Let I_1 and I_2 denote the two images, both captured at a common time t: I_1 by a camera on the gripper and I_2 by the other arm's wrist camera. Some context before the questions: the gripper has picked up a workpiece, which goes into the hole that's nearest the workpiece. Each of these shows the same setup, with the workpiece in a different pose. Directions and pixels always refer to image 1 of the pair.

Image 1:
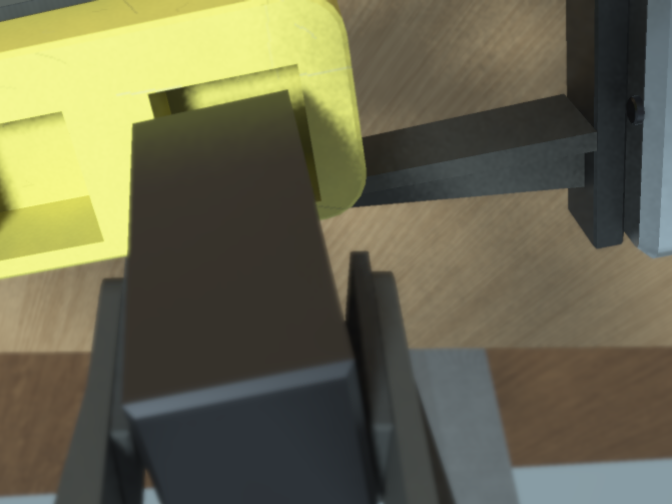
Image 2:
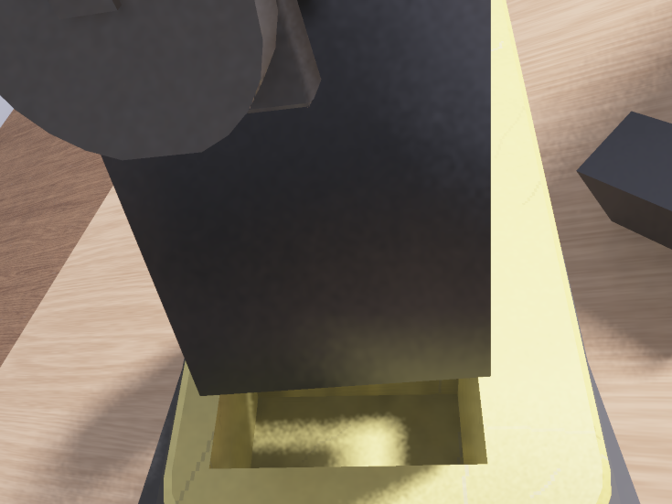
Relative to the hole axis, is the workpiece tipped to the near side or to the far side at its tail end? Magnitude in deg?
4° to the far side
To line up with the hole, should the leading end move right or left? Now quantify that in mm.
1.9 mm right
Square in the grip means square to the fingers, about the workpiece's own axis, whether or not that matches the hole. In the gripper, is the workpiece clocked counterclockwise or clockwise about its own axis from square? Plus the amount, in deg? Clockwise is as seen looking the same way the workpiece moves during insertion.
10° counterclockwise
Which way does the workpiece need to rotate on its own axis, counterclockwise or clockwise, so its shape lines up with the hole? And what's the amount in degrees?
0°
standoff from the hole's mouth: 7.8 mm

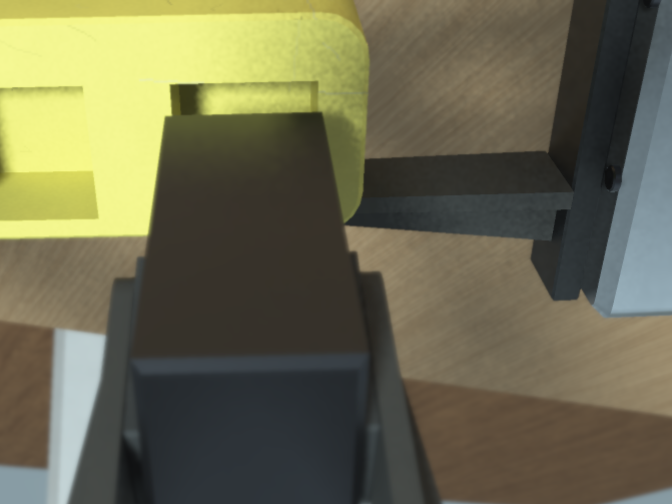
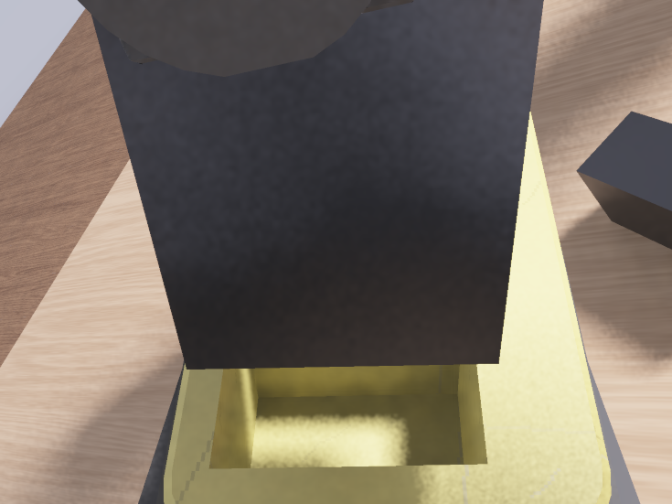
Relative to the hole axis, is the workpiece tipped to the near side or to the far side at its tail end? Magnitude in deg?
0°
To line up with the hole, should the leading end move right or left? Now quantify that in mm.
0.1 mm right
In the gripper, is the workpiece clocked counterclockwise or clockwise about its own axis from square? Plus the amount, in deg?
0°
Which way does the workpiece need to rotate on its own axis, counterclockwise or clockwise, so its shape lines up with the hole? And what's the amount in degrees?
0°
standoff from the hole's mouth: 11.9 mm
